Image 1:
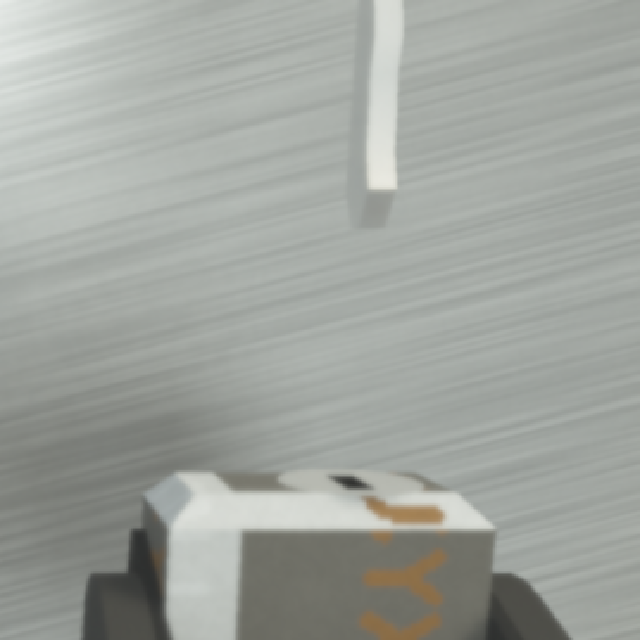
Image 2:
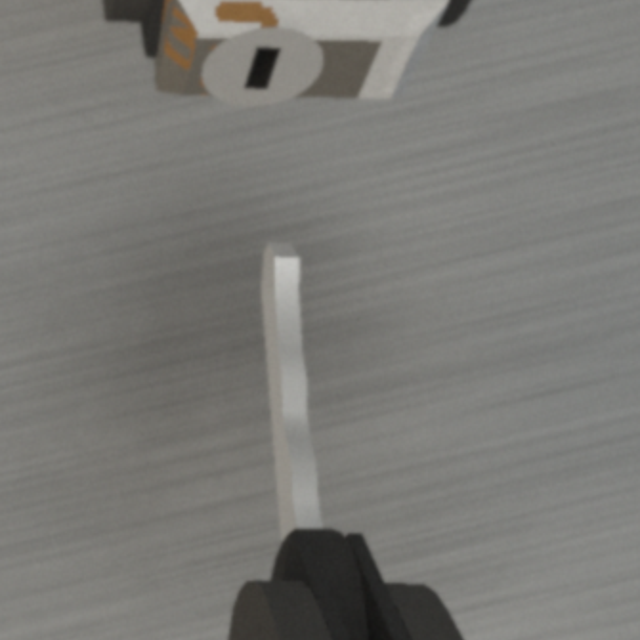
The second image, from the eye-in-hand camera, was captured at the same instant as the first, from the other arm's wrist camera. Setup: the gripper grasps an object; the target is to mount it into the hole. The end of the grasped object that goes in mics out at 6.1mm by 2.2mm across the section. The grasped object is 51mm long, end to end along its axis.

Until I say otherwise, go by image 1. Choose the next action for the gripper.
It's lined up and straight, so slide it straight in.
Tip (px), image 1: (367, 227)
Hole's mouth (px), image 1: (349, 482)
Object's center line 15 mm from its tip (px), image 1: (381, 35)
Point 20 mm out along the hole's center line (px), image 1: (366, 245)
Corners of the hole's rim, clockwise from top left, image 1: (324, 475), (352, 475), (376, 489), (346, 489)
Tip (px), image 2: (277, 247)
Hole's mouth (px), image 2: (262, 68)
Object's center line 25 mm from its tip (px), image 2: (298, 487)
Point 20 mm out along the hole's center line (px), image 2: (276, 235)
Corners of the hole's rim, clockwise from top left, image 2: (256, 46), (281, 47), (267, 89), (243, 88)
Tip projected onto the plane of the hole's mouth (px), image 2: (262, 68)
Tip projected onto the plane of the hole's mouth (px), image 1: (349, 482)
